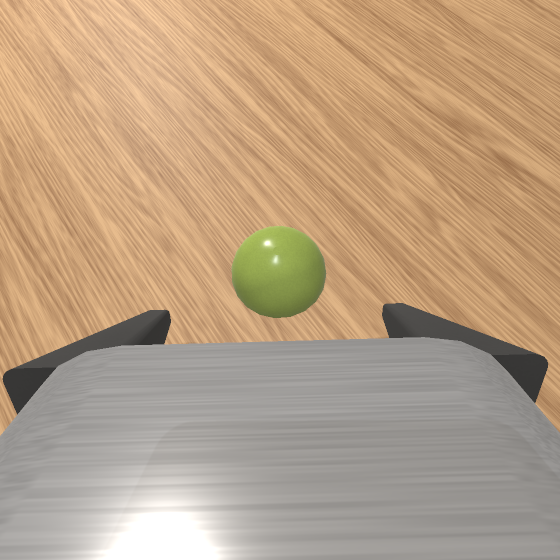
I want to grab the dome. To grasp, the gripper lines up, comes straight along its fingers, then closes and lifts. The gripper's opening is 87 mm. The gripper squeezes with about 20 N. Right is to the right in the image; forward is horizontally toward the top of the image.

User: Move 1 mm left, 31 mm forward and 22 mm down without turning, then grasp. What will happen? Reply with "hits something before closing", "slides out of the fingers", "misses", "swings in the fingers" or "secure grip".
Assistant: slides out of the fingers

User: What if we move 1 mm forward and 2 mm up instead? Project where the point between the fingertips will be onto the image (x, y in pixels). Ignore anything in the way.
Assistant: (276, 308)

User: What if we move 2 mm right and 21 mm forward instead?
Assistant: (281, 267)
